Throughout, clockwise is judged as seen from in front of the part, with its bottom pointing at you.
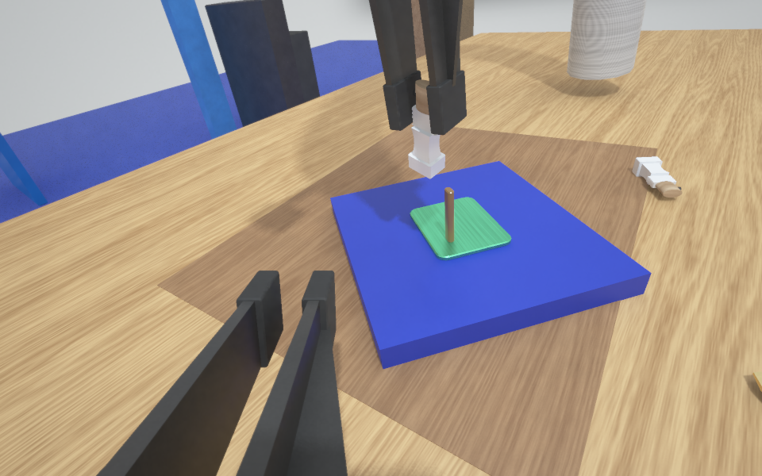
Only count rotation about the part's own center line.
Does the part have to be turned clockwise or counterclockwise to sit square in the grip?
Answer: Clockwise
